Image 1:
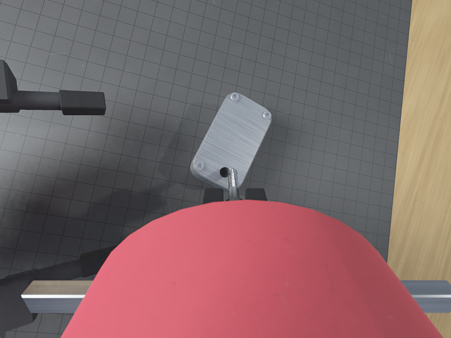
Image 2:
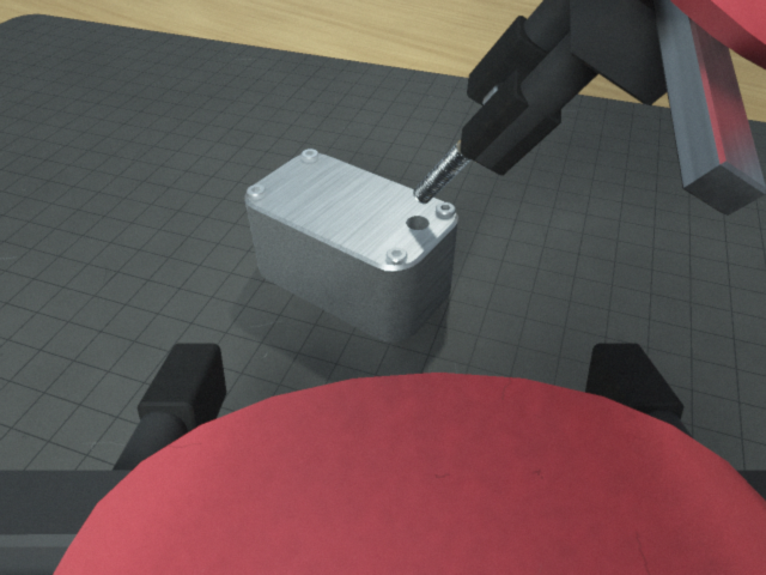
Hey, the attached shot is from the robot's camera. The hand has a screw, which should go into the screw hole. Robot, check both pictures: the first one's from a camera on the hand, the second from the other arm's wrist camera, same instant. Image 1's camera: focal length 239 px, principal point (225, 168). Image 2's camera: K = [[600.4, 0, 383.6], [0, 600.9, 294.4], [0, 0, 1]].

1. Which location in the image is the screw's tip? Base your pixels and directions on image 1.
(232, 172)

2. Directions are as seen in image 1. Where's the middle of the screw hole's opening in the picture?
(224, 172)

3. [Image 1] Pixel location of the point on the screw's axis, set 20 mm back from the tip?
(233, 187)

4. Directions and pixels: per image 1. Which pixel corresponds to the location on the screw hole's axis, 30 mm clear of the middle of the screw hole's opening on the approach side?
(235, 168)

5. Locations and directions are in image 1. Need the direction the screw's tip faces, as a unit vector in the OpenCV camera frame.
[0.00, -0.44, 0.90]

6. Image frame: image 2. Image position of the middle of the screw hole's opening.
(417, 222)

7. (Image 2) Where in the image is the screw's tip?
(420, 196)

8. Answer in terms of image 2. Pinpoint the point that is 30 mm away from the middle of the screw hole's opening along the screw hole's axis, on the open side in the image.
(421, 133)

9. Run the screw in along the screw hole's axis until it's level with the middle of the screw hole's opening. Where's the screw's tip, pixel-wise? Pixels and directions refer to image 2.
(420, 215)

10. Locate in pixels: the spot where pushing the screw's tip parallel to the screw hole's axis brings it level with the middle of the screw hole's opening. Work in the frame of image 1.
(230, 172)

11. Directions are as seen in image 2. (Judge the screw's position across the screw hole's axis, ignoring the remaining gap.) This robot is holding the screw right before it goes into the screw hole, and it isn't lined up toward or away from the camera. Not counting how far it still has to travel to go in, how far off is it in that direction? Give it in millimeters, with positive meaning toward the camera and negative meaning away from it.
-3.5 mm

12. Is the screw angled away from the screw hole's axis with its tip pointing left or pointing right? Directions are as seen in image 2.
Left

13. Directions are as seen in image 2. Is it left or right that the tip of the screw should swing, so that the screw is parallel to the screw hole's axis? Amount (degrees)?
Right, 30°

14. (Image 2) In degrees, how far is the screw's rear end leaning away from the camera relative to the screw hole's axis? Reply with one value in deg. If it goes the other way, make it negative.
-15

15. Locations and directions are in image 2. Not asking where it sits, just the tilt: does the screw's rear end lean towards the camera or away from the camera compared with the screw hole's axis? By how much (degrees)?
Towards, 15°

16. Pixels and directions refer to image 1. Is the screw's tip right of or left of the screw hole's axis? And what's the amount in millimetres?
Right, 3.6 mm

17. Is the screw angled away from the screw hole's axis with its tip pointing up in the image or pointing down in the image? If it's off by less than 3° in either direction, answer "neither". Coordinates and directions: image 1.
Up
